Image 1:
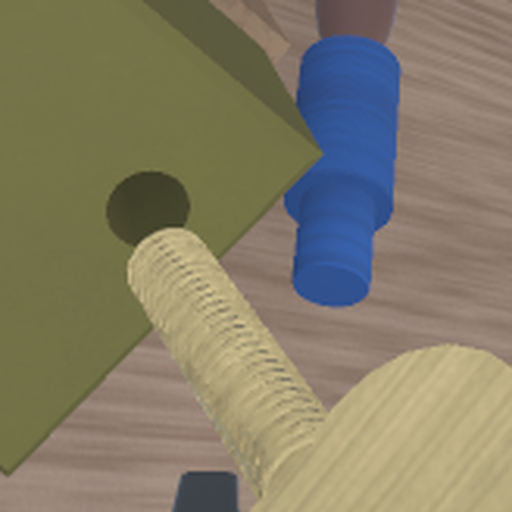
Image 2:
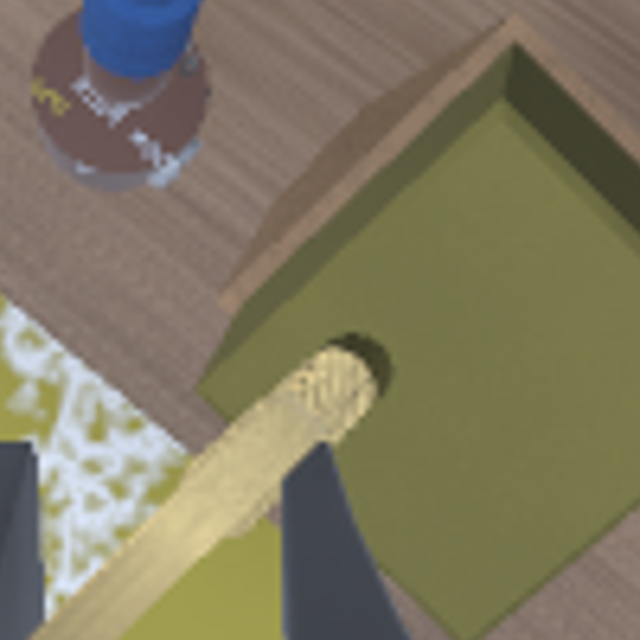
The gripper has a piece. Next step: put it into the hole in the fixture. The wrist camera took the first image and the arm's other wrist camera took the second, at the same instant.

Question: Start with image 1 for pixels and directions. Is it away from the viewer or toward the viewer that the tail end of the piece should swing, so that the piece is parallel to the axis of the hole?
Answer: toward
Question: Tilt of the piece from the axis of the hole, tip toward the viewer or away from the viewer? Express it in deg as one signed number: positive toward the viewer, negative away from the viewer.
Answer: 5
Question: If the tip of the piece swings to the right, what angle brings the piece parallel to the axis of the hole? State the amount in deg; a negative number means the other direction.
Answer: 11
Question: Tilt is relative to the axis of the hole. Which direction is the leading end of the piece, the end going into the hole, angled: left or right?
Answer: left
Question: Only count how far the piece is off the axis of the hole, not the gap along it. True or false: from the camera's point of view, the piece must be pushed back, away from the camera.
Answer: False
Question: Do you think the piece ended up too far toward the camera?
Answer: No
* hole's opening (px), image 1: [148, 209]
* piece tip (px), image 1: [166, 264]
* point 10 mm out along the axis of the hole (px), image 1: [161, 260]
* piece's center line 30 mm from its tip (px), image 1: [302, 469]
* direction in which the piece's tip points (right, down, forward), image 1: [-0.36, -0.30, 0.88]
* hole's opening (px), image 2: [354, 370]
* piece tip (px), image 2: [338, 384]
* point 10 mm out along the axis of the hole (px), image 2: [342, 405]
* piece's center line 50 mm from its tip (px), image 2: [128, 583]
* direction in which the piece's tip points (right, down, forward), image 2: [0.34, -0.22, 0.91]
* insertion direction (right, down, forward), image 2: [0.14, -0.27, 0.95]
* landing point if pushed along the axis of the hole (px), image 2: [348, 356]
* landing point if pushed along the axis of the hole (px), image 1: [155, 222]
